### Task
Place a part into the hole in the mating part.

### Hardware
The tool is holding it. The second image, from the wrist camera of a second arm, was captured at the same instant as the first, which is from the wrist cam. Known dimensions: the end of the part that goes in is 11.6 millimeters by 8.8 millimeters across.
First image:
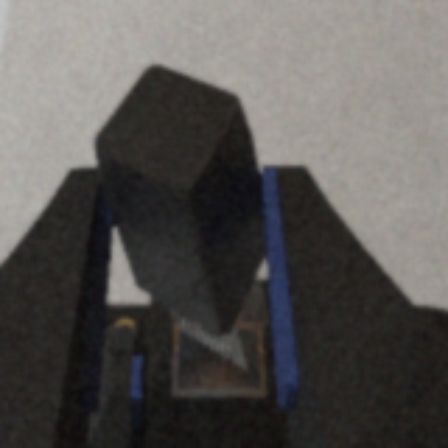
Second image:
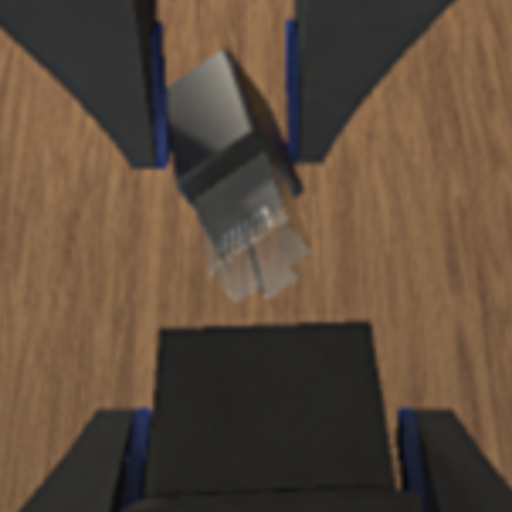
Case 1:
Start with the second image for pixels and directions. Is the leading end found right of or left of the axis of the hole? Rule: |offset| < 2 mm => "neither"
neither

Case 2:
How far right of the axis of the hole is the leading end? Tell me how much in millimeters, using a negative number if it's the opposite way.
0.0

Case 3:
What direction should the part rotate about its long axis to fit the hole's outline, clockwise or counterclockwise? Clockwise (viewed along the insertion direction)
Counterclockwise

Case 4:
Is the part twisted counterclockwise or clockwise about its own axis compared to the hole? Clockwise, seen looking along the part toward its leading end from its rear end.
Clockwise

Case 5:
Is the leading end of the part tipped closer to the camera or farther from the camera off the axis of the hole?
Closer

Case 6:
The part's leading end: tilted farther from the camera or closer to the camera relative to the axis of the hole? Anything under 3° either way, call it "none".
Closer
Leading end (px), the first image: [221, 323]
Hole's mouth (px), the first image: [218, 358]
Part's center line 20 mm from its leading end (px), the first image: [198, 238]
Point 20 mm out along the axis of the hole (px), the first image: [222, 312]
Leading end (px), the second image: [261, 261]
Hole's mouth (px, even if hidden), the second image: [265, 389]
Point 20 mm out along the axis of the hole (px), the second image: [260, 240]
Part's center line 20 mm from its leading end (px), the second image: [235, 169]
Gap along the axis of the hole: 16.4 mm
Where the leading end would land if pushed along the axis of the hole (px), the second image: [265, 387]
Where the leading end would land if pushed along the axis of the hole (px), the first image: [218, 360]
